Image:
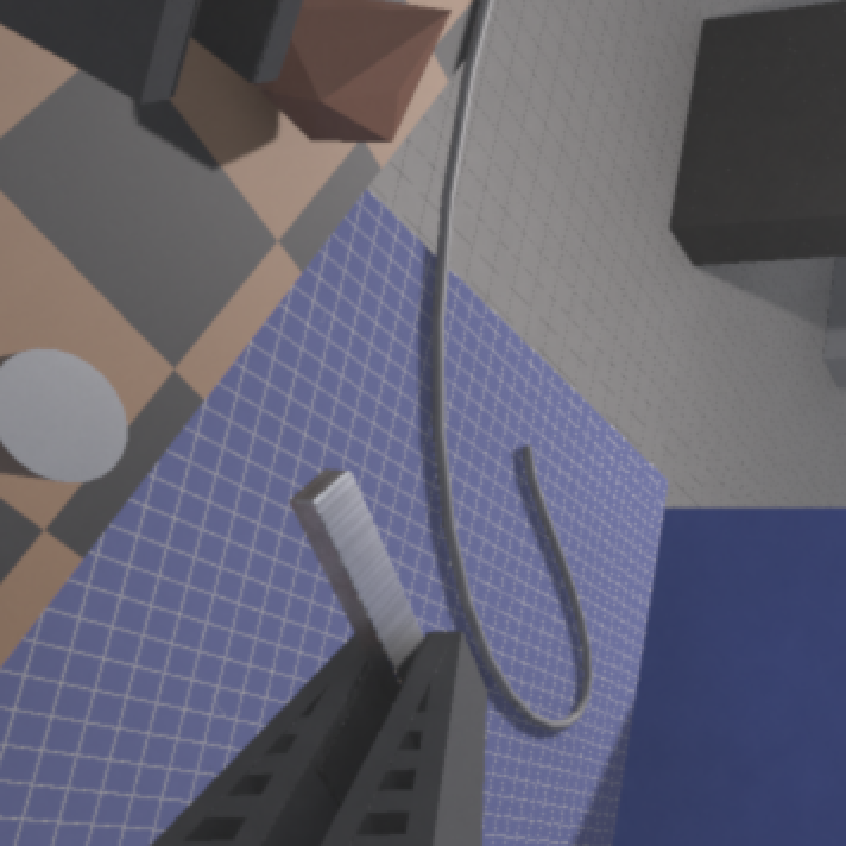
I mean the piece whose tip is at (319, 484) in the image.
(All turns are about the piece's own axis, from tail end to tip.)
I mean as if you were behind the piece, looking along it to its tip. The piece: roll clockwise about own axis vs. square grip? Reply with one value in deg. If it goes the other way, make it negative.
-14
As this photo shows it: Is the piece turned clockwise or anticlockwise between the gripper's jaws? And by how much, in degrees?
14 deg clockwise
